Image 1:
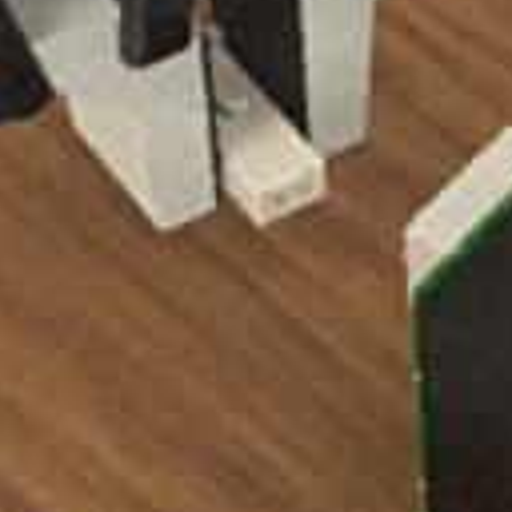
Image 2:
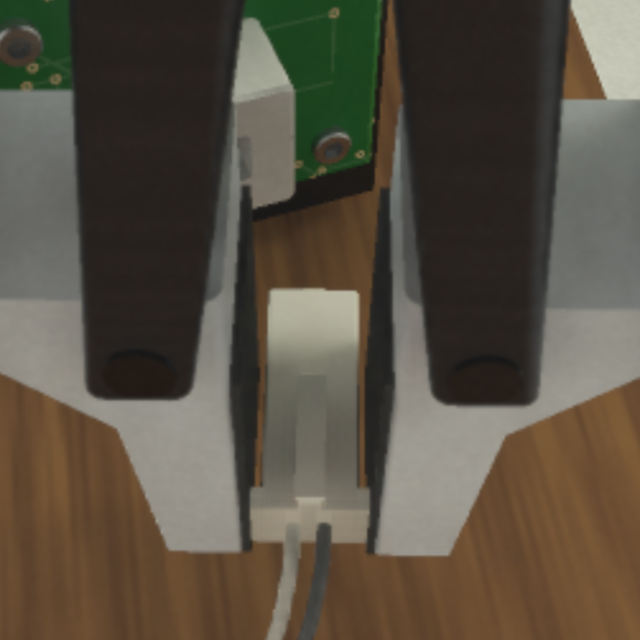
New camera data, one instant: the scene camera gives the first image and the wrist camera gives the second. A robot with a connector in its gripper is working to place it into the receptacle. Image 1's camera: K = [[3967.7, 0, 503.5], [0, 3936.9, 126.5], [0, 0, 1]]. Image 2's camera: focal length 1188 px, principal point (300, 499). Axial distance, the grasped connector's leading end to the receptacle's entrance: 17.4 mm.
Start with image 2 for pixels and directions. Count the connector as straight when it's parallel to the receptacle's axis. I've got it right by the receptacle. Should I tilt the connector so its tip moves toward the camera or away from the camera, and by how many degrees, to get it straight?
Tip toward the camera, 6.2°
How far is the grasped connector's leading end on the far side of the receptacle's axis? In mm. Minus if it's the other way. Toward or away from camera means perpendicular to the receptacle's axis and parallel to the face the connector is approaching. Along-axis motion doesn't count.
3.3
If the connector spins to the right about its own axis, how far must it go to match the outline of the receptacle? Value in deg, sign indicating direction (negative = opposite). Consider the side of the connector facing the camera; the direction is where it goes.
0.0
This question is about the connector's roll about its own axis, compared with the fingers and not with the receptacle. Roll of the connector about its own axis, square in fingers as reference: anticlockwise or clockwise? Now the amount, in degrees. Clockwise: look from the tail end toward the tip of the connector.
0.0°
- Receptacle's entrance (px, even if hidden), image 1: (459, 226)
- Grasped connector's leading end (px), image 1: (292, 195)
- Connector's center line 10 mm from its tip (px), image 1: (240, 135)
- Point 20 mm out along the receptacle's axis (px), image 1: (296, 143)
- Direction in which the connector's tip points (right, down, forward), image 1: [0.55, 0.59, -0.59]
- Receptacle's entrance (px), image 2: (209, 167)
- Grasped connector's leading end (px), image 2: (313, 305)
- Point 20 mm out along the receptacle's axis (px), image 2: (278, 323)
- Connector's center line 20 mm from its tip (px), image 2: (309, 494)
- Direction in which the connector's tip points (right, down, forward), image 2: [0.02, -0.86, 0.51]
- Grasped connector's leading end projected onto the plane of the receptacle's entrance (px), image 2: (251, 174)
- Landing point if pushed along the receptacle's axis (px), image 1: (434, 268)
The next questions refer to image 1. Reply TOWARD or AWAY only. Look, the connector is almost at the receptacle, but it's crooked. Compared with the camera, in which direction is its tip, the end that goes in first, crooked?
TOWARD
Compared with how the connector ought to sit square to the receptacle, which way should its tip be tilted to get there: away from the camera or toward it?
Away from the camera
